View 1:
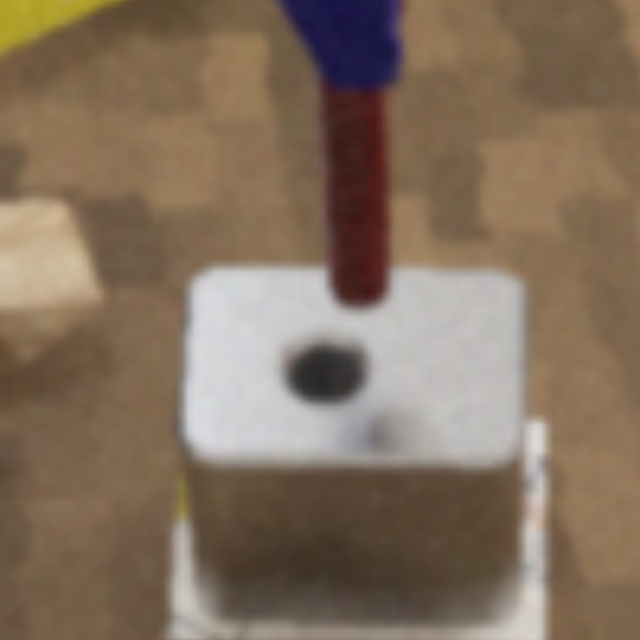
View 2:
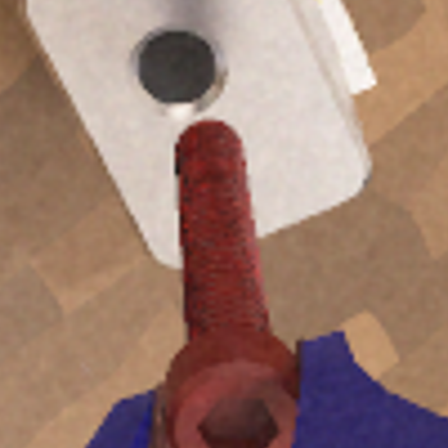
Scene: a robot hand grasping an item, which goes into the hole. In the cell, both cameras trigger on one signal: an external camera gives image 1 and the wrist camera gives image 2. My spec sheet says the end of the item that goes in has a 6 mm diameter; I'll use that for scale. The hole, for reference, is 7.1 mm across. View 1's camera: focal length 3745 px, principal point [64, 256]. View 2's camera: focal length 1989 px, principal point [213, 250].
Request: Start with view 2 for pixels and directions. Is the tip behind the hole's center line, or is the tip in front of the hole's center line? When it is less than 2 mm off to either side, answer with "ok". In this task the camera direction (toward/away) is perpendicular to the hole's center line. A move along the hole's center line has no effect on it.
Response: Behind
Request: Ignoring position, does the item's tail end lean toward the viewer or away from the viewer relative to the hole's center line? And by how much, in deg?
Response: 0.0°
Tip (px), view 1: [359, 288]
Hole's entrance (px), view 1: [325, 367]
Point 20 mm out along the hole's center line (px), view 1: [318, 235]
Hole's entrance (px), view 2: [177, 71]
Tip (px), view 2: [208, 149]
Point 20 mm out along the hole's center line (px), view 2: [184, 164]
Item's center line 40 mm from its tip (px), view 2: [234, 393]
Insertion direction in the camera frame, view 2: [-0.04, -0.45, 0.89]
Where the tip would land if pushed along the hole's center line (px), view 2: [203, 99]
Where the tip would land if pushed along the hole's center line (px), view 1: [362, 359]
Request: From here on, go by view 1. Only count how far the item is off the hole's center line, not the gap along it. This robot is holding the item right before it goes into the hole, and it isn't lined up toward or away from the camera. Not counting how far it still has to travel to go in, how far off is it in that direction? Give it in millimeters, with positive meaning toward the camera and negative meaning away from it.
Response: -1 mm
